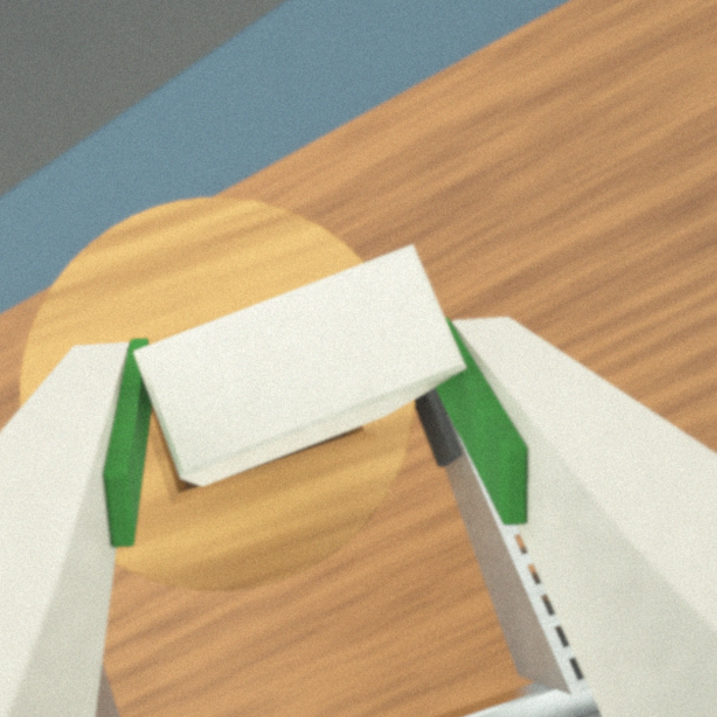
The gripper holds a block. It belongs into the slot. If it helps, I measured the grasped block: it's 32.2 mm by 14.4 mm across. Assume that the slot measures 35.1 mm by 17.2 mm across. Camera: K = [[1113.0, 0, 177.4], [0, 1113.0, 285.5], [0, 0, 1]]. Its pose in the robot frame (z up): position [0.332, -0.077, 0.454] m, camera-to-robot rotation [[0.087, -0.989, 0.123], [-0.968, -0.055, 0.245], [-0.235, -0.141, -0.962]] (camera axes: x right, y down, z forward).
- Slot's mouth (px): (255, 415)
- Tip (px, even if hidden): (278, 410)
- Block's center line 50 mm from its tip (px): (291, 377)
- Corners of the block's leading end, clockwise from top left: (176, 406), (349, 340), (380, 414), (204, 481)
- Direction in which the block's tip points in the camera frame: [0.06, 0.19, 0.98]
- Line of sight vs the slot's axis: 5°
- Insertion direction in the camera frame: [0.06, 0.19, 0.98]

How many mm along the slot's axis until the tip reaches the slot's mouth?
Unclear when looking along the axis: probably 7 to 28 mm. A side view would settle it.
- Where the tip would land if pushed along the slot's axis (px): (275, 417)
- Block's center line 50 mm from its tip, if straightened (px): (290, 375)

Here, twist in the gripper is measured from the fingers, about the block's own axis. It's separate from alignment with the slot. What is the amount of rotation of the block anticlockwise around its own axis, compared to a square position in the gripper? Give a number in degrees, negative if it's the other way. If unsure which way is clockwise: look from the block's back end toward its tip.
+17

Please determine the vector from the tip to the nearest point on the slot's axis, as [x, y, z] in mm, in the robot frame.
[-0.1, 3.5, 0.6]

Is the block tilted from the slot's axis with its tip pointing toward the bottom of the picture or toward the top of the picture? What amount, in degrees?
0°

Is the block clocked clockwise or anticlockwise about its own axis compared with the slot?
Anticlockwise

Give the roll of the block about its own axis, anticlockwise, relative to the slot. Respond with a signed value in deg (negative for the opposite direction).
+2

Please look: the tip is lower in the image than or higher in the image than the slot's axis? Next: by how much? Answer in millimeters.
Lower, 0.3 mm

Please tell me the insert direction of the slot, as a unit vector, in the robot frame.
[-0.07, 0.17, -0.98]

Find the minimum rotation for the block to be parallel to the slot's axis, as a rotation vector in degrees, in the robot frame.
[0, 0, 0]

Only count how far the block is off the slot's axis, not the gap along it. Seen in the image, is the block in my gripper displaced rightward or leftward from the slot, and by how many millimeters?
Rightward, 3.5 mm

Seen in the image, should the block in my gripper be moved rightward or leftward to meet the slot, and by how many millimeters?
Leftward, 3.5 mm

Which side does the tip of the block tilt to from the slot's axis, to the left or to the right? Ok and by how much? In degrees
0°
